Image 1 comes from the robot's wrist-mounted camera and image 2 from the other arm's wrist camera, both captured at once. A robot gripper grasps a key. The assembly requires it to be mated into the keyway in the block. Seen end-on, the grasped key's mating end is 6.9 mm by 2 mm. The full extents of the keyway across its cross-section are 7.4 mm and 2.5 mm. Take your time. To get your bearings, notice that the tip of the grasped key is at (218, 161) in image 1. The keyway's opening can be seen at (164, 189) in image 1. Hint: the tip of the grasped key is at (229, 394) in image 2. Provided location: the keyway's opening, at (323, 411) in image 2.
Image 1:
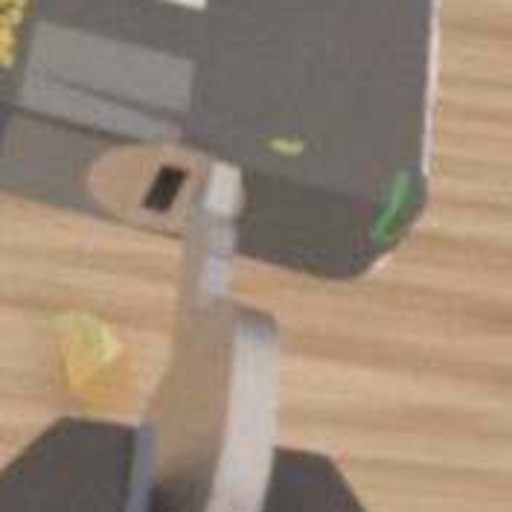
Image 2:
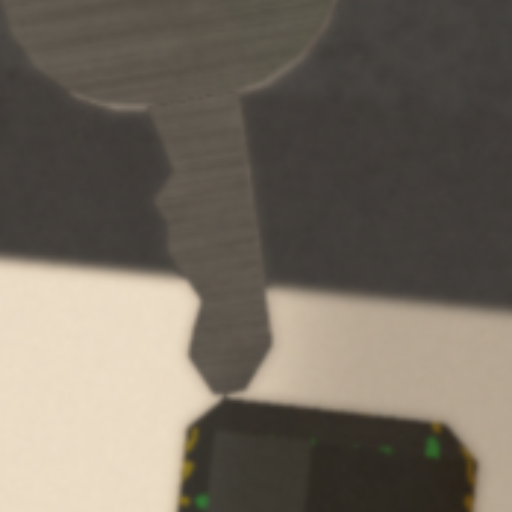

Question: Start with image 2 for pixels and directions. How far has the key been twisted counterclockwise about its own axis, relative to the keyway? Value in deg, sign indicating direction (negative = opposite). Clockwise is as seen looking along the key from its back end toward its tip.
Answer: -5

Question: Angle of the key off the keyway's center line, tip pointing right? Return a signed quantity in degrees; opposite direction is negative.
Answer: +14

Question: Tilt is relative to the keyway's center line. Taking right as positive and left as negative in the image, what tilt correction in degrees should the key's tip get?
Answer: -14°

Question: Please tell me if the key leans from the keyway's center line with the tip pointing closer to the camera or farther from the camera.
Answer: Farther

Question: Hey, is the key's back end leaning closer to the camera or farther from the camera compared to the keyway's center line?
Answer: Closer

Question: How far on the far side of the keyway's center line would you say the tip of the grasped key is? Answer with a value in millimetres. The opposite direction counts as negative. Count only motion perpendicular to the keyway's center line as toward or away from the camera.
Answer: +3

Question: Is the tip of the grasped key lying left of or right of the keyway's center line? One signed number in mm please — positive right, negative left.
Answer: -6
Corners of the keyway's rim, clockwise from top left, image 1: (161, 162), (191, 170), (167, 214), (138, 207)
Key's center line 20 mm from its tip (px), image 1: (198, 348)
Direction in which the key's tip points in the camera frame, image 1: [0.17, -0.60, 0.78]
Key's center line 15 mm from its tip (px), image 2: (200, 180)
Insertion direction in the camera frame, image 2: [-0.12, 0.99, -0.12]
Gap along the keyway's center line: 0 mm
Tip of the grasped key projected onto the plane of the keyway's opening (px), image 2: (229, 400)
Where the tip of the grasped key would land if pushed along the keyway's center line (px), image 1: (218, 157)

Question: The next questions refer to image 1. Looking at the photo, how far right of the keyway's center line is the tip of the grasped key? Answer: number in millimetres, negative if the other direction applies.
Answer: +4

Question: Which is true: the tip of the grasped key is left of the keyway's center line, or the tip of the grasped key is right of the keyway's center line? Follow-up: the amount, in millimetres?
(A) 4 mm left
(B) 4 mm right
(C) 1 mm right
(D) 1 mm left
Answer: B

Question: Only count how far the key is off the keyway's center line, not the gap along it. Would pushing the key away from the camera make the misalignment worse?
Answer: No
